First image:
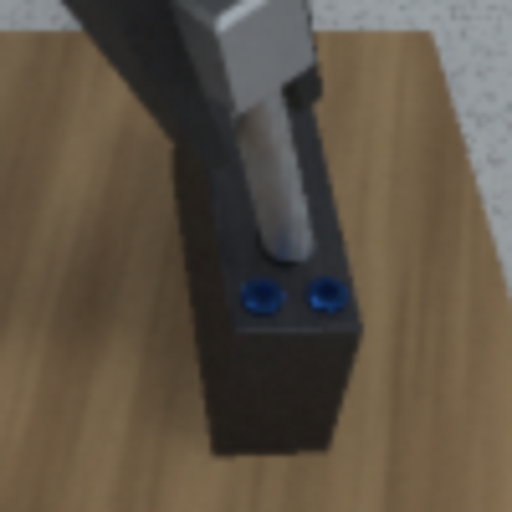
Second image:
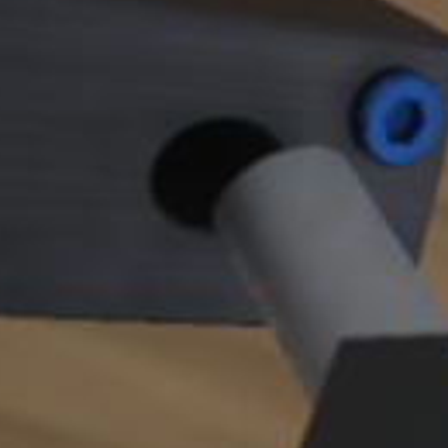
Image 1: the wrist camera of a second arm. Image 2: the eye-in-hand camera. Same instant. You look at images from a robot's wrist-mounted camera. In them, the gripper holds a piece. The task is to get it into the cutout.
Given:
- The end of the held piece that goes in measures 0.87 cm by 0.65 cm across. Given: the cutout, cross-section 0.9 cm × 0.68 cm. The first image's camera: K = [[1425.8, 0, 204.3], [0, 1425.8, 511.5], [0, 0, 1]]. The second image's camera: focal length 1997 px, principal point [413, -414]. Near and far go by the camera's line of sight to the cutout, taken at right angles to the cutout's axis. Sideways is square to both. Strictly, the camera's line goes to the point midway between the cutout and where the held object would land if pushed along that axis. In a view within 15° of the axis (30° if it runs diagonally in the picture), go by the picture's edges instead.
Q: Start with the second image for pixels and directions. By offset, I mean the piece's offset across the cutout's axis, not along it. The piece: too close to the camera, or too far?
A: Too far

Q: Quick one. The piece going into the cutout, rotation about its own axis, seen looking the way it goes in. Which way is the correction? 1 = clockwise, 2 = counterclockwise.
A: 1

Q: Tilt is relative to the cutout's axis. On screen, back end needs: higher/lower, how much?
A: Higher, 15°

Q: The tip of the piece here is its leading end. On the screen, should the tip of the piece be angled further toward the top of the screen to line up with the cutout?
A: No

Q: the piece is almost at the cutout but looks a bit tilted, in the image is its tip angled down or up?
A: its tip is angled up.
